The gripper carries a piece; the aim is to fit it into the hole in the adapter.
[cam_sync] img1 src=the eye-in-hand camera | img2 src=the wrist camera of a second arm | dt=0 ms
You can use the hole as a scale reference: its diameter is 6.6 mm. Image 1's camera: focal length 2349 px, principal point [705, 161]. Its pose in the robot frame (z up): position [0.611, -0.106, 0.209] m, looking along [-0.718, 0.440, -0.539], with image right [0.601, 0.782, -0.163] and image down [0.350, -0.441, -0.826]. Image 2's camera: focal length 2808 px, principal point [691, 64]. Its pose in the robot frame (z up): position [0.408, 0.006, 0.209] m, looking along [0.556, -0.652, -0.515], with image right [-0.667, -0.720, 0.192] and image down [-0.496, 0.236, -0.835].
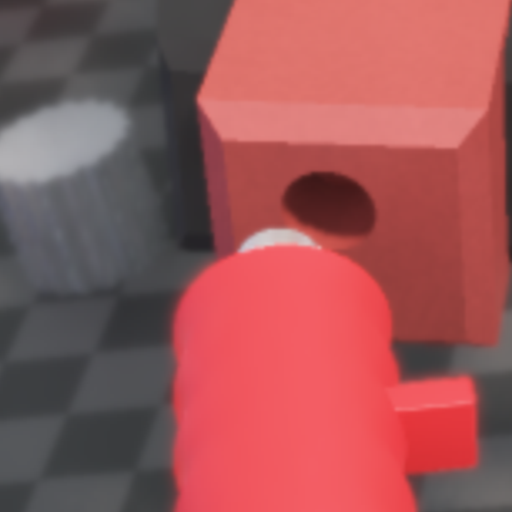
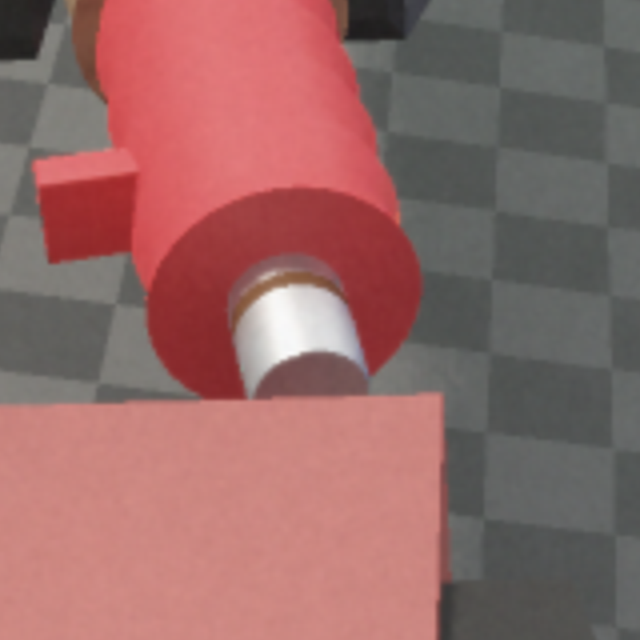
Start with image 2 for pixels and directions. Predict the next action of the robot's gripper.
Swing the piece's tail end 13 degrees to the right, pivoting on its tip. Move the piece 2.0 mm to the left and 0.9 mm further from the camera. Then slide it straight in.
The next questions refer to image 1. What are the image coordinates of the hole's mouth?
[328, 211]
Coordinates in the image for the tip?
[278, 262]
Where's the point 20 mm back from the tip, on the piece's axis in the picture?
[291, 460]
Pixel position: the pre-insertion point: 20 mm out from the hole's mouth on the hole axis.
[274, 401]
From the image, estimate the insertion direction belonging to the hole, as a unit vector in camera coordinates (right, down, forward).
[0.03, -0.56, 0.83]
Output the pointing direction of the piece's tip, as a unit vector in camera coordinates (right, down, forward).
[-0.18, -0.54, 0.82]
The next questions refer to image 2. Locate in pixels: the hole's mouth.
[256, 504]
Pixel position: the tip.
[310, 397]
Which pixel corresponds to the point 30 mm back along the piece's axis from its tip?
[223, 66]
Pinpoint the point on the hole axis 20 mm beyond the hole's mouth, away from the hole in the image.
[285, 246]
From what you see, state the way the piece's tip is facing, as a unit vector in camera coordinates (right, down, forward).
[0.27, 0.52, -0.81]
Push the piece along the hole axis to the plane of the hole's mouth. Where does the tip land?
[302, 492]
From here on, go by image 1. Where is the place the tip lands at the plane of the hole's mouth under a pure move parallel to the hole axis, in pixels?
[297, 202]
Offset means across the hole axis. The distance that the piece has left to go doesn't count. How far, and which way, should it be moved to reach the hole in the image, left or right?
2.2 mm right
